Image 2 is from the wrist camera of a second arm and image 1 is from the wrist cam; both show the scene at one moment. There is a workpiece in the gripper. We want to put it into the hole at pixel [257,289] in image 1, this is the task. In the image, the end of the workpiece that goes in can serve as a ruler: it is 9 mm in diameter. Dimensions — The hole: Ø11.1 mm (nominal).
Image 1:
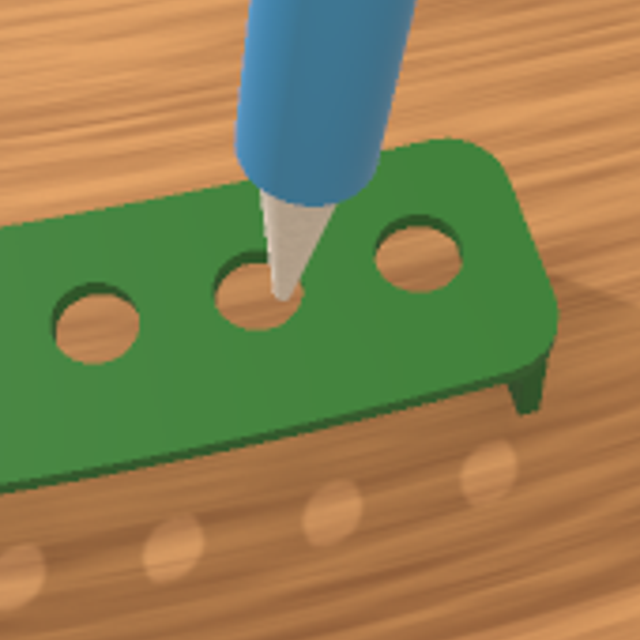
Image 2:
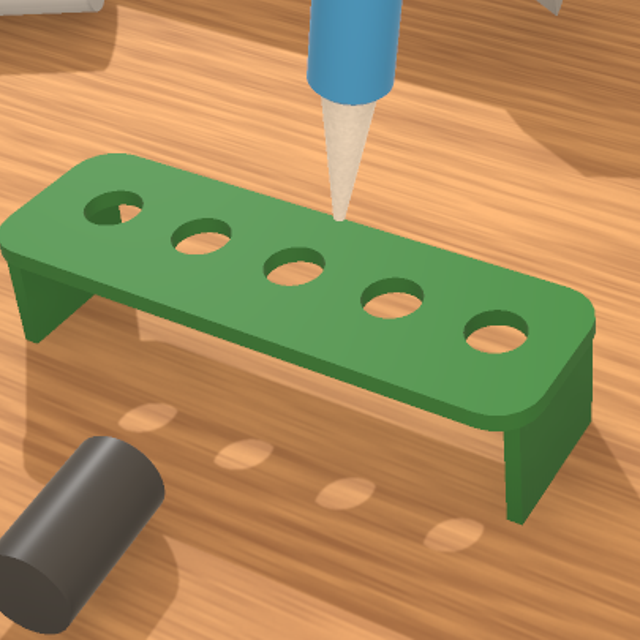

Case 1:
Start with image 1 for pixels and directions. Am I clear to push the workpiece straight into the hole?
Not yet. Swing the workpiece's back end 9° left, pivoting on its tip. Move the workpiece 0.3 cm left and 1.5 cm away from the camera. Then guide it straight in.
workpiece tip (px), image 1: (282, 293)
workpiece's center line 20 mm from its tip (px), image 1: (299, 188)
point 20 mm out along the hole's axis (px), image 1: (242, 210)
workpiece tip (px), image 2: (339, 217)
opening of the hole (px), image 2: (392, 297)
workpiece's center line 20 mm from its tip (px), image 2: (347, 116)
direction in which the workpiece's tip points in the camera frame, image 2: [-0.14, 0.81, 0.56]
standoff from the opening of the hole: 2.8 cm
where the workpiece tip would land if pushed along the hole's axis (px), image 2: (353, 353)
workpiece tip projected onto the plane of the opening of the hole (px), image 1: (301, 396)
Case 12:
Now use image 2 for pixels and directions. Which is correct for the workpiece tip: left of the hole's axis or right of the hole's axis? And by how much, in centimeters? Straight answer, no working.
0.7 cm left
